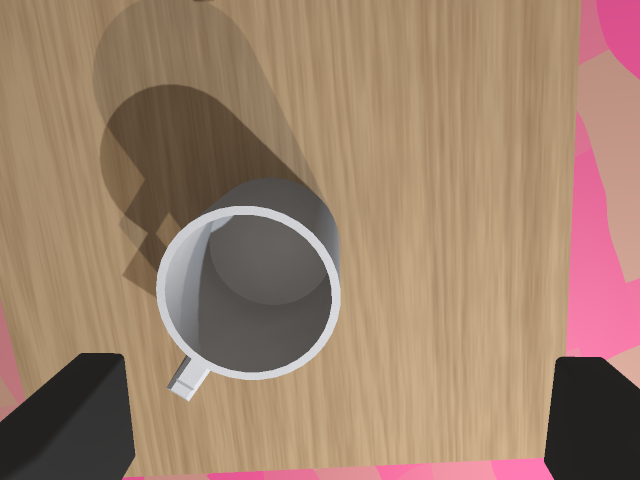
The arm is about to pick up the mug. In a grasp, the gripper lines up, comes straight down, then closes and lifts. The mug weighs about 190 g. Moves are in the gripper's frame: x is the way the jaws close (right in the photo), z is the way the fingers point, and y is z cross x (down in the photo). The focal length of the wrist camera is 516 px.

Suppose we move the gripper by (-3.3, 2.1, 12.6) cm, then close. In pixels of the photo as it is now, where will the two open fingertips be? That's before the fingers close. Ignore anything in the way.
(171, 289) and (355, 289)

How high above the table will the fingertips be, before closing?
5.8 cm

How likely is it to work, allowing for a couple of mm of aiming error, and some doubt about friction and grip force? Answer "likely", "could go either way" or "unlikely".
could go either way

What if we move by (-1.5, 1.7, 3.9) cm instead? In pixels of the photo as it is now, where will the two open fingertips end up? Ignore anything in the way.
(137, 382) and (430, 385)

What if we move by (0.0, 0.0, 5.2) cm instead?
(198, 308) and (477, 309)

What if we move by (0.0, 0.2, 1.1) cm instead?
(150, 386) and (529, 390)
